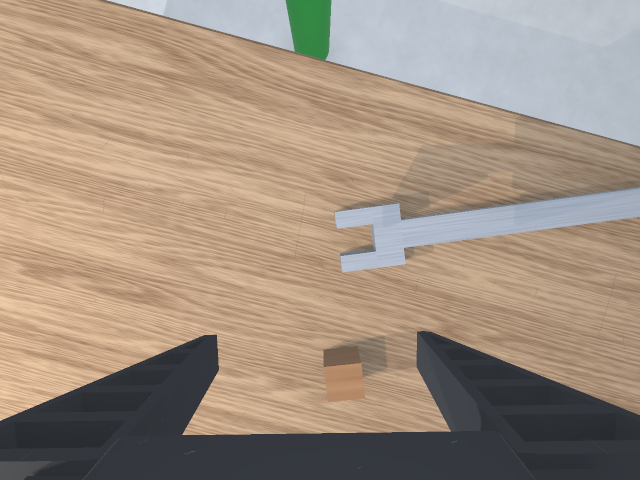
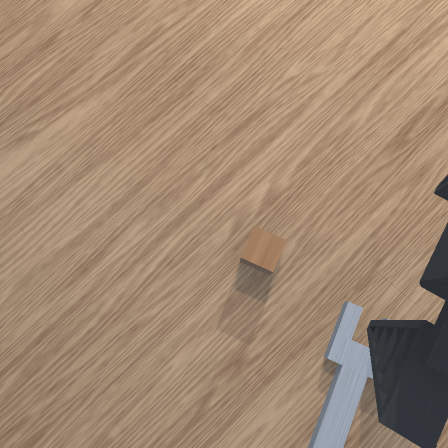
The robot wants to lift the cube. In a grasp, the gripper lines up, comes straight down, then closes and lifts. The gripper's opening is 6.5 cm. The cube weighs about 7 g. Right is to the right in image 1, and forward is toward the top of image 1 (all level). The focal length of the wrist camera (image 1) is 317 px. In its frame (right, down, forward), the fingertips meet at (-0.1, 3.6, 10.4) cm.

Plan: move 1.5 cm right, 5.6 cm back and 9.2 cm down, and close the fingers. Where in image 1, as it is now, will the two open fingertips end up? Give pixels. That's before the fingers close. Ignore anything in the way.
(292, 369) and (394, 367)

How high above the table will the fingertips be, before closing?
1.2 cm

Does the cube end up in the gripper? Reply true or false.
true
